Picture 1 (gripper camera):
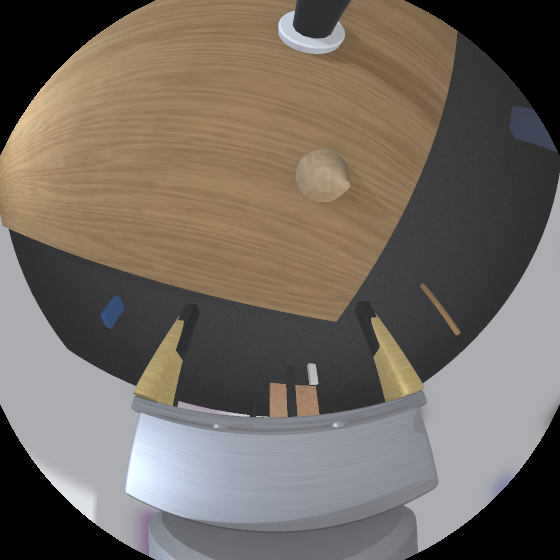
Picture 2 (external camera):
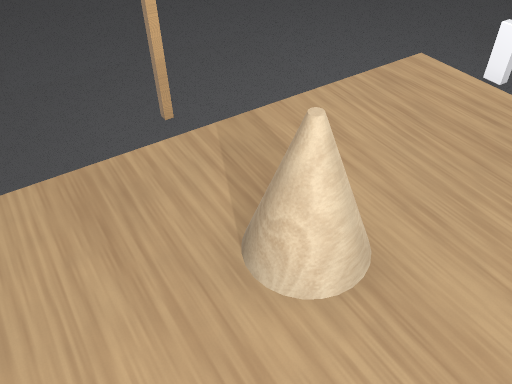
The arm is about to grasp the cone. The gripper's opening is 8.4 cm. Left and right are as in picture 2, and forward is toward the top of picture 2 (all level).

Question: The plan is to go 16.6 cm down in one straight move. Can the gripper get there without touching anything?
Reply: Yes.
